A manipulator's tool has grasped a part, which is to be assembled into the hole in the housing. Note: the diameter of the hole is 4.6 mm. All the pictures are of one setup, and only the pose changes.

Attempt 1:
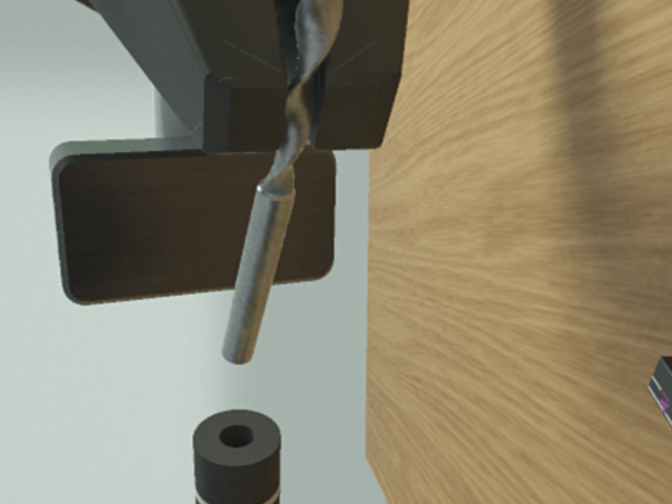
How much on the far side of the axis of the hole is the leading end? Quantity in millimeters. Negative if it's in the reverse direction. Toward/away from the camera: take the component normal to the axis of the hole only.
1.2
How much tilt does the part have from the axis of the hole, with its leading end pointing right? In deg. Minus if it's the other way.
-9.8
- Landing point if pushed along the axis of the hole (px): (237, 429)
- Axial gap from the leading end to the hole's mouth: 11.5 mm

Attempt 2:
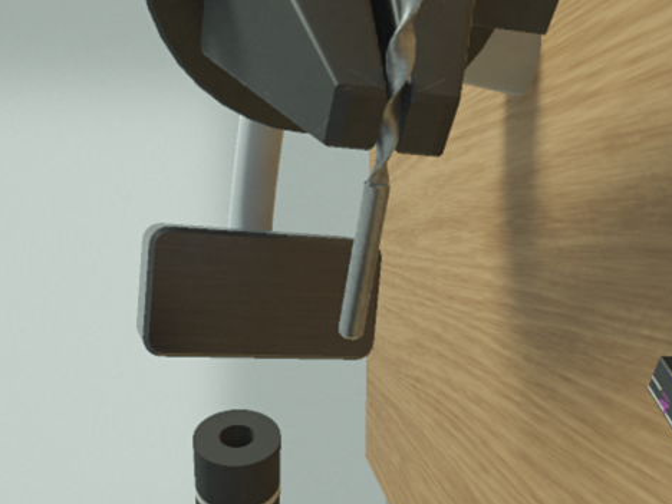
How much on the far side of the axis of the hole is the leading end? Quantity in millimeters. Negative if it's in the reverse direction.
25.3
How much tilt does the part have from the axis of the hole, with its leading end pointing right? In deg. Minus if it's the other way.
-6.0
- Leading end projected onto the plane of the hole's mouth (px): (350, 335)
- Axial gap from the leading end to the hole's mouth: 0.3 mm

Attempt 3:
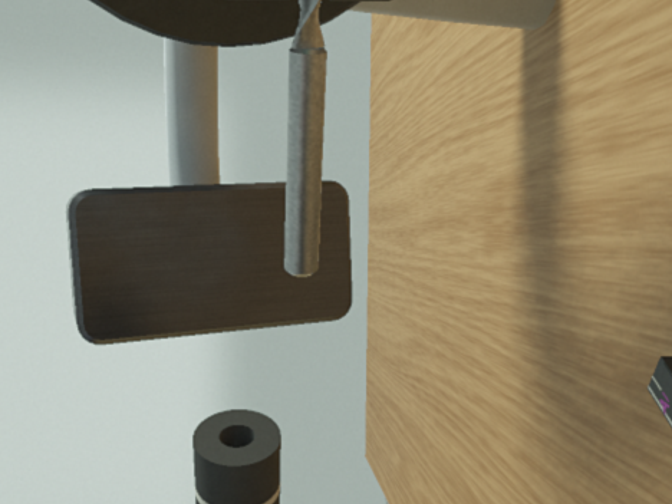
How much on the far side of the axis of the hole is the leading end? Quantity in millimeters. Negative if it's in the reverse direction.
1.6
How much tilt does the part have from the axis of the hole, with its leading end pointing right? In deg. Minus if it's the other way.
-0.1
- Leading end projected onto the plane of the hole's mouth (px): (296, 427)
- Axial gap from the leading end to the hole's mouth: 22.9 mm

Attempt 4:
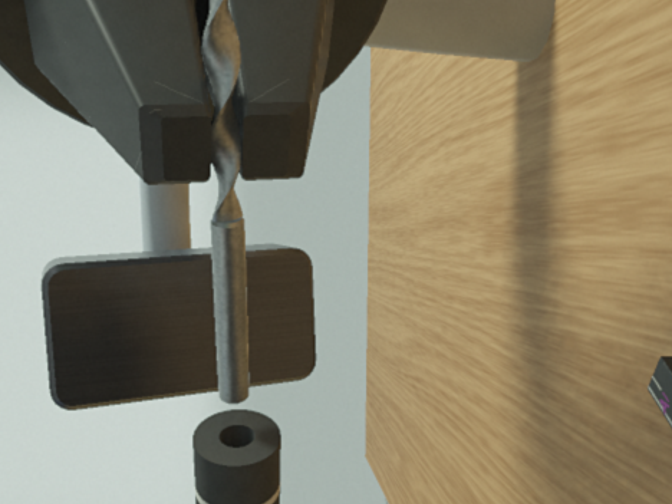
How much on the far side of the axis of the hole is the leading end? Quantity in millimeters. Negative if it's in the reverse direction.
3.5
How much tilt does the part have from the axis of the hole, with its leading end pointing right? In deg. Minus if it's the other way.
0.9
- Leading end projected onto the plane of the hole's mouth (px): (234, 419)
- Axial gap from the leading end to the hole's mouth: 3.6 mm

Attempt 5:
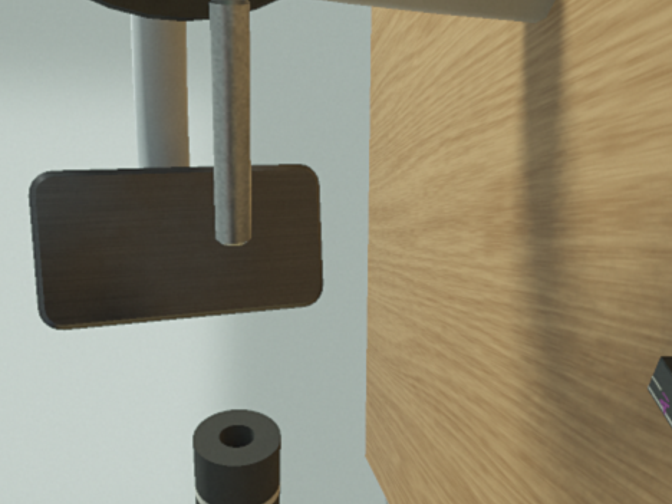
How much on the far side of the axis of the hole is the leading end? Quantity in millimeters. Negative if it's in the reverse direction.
0.0
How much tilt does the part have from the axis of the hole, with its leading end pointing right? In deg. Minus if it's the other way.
0.0
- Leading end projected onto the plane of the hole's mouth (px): (237, 436)
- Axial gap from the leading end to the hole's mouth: 27.4 mm

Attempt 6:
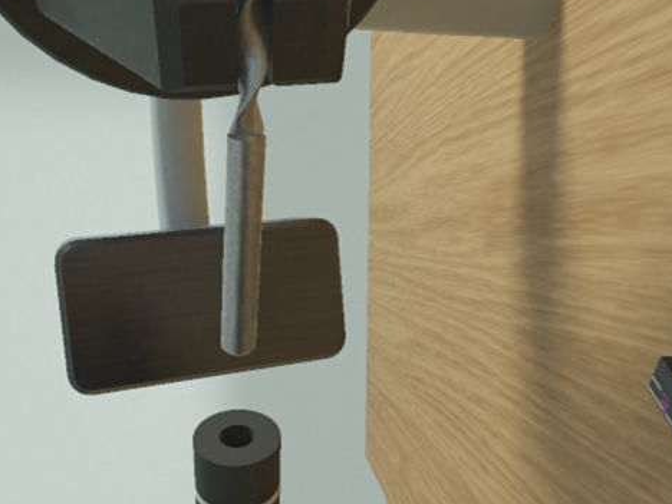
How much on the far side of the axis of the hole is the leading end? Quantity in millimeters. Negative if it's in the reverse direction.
-3.2
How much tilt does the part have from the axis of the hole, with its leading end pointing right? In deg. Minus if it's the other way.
-2.7
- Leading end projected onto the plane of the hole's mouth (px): (239, 452)
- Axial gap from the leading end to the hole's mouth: 15.3 mm

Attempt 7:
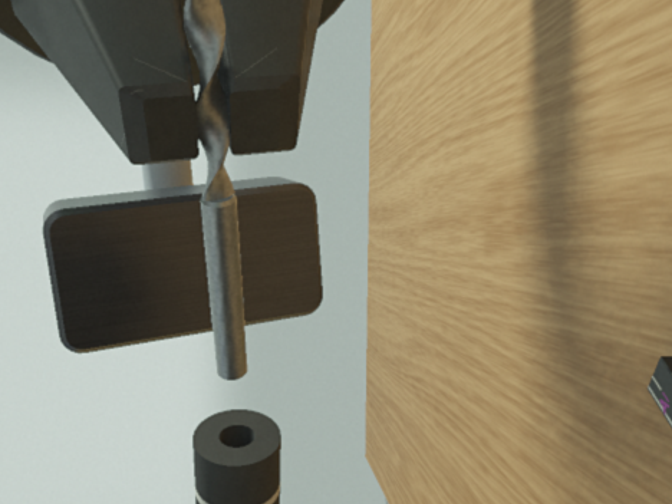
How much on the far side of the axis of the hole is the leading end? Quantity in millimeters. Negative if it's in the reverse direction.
3.9
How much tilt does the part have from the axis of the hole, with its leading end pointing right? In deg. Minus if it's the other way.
2.6
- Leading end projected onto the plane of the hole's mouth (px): (233, 417)
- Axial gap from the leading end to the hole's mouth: 7.1 mm

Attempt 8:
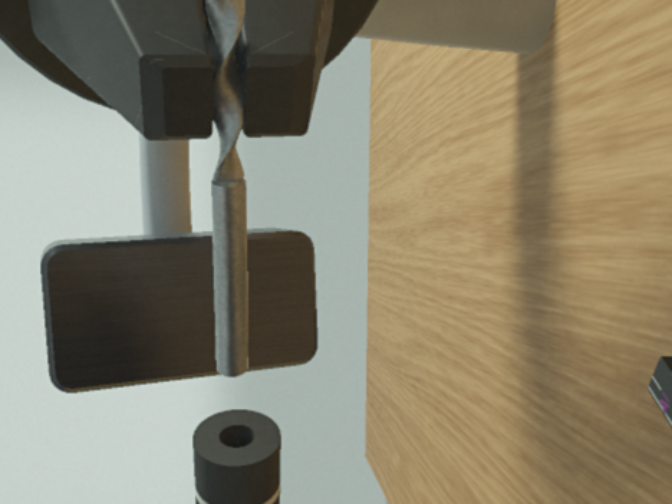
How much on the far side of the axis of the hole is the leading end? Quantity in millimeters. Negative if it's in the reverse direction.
2.5
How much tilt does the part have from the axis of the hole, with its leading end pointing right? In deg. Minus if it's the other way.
0.0
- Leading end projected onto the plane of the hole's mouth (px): (233, 423)
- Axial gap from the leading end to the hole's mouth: 8.3 mm
